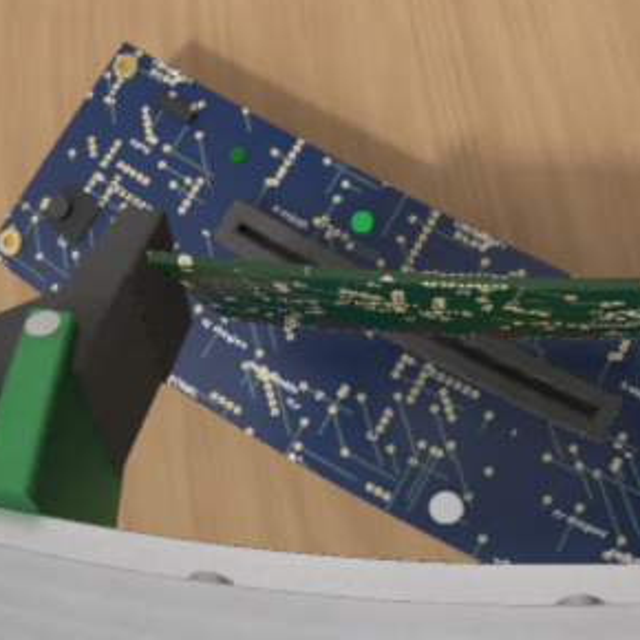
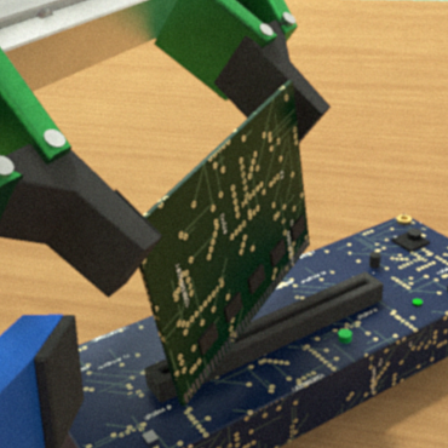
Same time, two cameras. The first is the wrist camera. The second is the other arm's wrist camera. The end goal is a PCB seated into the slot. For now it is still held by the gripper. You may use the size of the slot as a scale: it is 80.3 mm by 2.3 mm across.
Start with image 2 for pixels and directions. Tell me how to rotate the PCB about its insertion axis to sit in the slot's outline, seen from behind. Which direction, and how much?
Clockwise, 26.2 degrees

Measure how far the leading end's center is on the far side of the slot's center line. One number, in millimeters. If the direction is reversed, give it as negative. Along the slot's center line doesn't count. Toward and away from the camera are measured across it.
-4.3

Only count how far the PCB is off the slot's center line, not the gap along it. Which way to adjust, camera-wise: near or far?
Far.

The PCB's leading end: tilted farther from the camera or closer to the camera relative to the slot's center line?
Farther

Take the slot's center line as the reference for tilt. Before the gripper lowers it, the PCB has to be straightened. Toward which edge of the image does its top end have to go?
Right

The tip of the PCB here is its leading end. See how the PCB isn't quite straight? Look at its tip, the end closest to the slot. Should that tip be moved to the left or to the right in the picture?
Left
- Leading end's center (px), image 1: [439, 331]
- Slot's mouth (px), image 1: [407, 319]
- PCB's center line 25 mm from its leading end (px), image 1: [442, 314]
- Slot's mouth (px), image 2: [271, 322]
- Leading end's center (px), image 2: [252, 316]
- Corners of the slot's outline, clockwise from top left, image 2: [163, 367], [362, 279], [366, 283], [166, 372]
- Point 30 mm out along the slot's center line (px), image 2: [269, 242]
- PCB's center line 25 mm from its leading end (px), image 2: [240, 253]
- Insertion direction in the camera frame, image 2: [0.04, 0.82, 0.57]
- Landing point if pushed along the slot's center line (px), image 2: [252, 331]
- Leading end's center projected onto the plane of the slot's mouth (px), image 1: [442, 336]

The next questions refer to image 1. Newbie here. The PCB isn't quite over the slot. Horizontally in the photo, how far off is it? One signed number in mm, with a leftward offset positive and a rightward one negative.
-6.8 mm

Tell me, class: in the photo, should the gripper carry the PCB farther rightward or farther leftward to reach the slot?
It should carry it farther leftward.
